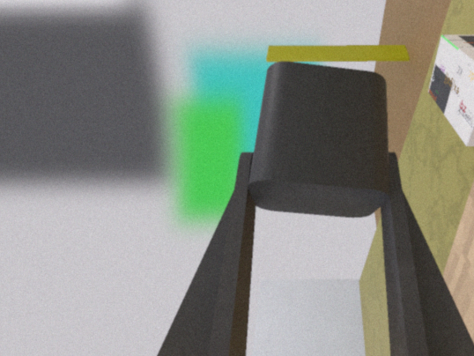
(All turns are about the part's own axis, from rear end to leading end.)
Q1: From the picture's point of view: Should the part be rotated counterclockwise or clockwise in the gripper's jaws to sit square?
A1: counterclockwise
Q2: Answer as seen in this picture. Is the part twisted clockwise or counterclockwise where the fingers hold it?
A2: clockwise
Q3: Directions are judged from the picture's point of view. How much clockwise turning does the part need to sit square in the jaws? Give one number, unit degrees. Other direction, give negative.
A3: -6
